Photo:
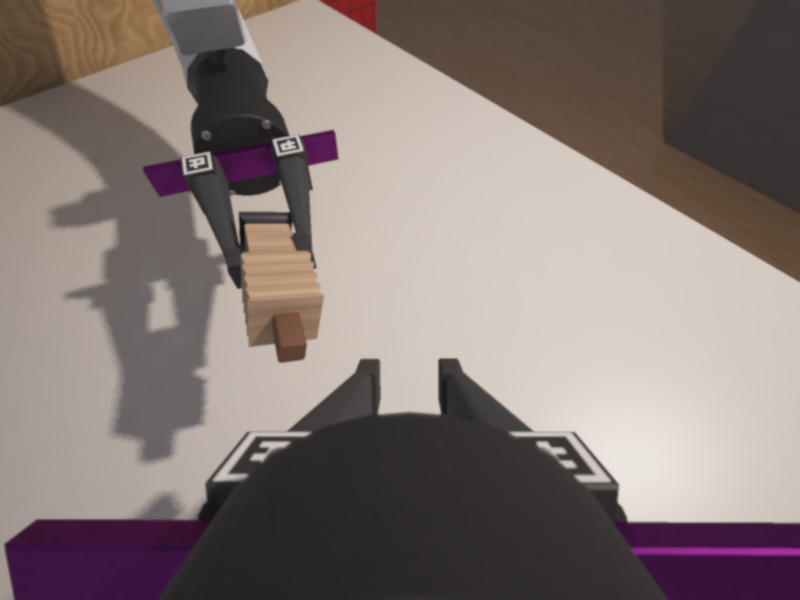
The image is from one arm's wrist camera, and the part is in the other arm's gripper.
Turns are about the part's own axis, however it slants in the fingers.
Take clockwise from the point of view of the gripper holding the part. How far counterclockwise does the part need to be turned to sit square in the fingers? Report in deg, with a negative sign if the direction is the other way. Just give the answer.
-17
